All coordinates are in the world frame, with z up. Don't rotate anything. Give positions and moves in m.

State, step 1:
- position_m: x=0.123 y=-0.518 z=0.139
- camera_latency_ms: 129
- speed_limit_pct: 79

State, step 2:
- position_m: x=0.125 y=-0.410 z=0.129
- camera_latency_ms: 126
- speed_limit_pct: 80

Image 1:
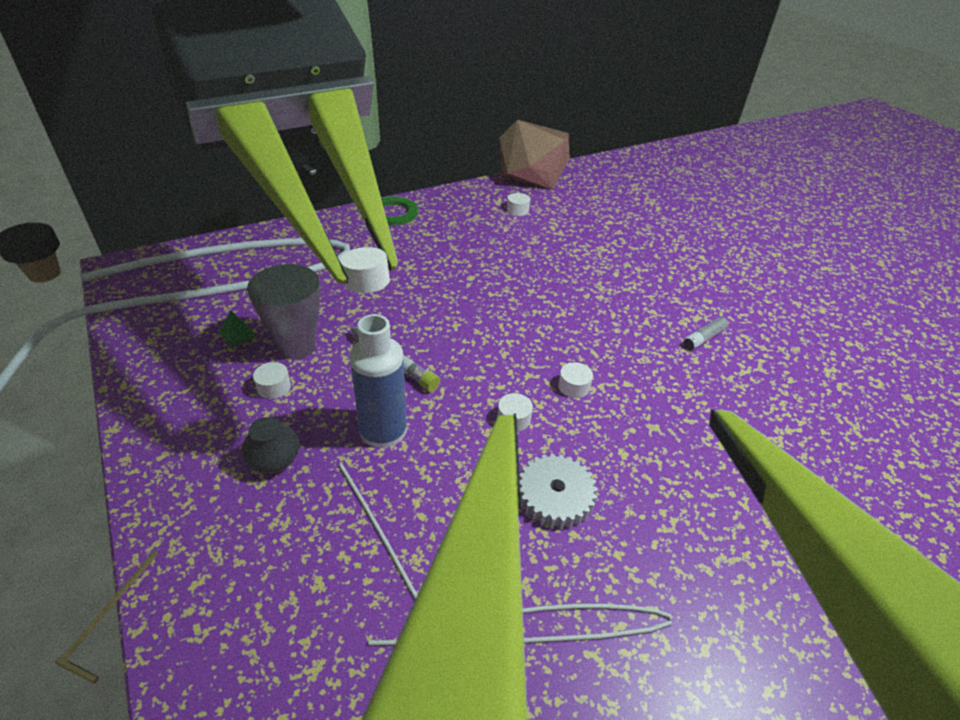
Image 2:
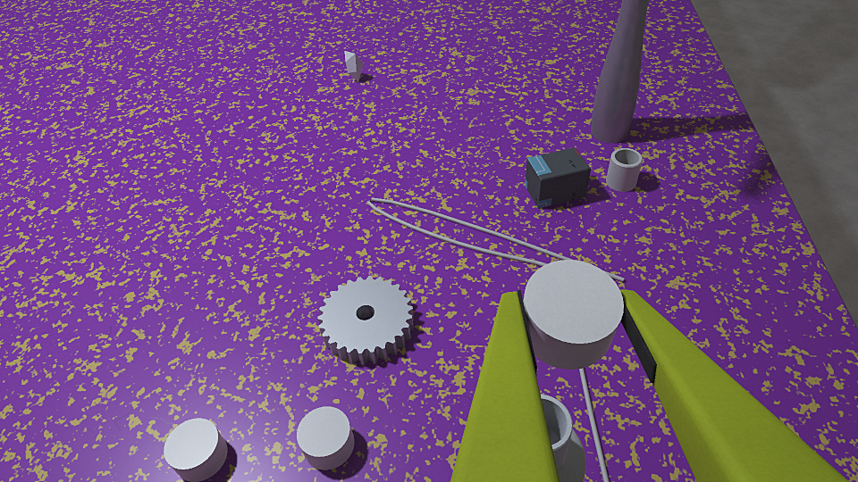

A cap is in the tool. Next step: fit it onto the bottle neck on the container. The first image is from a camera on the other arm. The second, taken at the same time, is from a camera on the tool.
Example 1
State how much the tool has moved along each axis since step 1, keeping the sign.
x=0.002 y=0.108 z=-0.010

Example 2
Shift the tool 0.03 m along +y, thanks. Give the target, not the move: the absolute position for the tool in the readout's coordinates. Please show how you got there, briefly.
Now at x=0.125 y=-0.410 z=0.129
Move by x=0.000 y=0.030 z=0.000
x: 0.125 + 0.000 = 0.125
y: -0.410 + 0.030 = -0.380
z: 0.129 + 0.000 = 0.129
So: x=0.125 y=-0.380 z=0.129

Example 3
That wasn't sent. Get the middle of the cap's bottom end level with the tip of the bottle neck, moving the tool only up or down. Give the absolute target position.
x=0.125 y=-0.410 z=0.095
